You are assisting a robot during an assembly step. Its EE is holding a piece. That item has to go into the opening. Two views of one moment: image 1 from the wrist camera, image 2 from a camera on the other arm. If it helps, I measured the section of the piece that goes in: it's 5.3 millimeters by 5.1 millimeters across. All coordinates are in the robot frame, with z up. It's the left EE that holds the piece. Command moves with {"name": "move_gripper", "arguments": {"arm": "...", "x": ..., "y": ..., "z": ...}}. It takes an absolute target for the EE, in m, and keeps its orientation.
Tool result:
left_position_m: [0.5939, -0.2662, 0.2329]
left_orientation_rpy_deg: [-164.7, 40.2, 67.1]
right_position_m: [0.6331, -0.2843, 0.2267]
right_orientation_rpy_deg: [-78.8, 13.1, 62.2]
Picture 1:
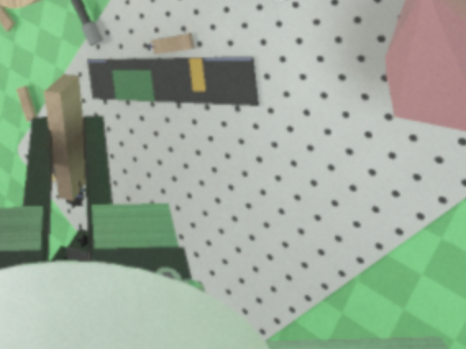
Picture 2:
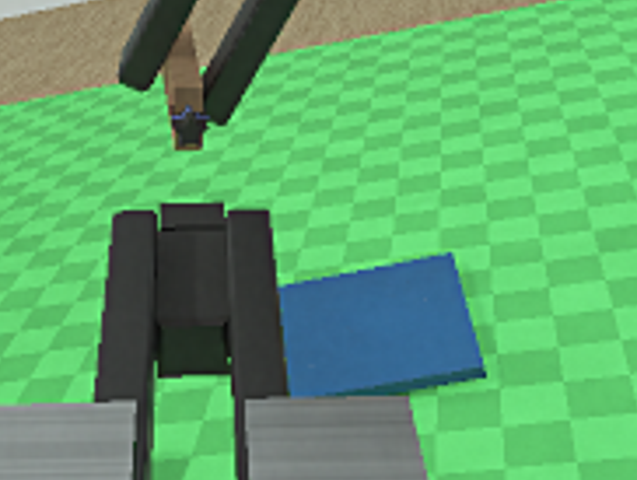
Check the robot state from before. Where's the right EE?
[0.6331, -0.2843, 0.2267]
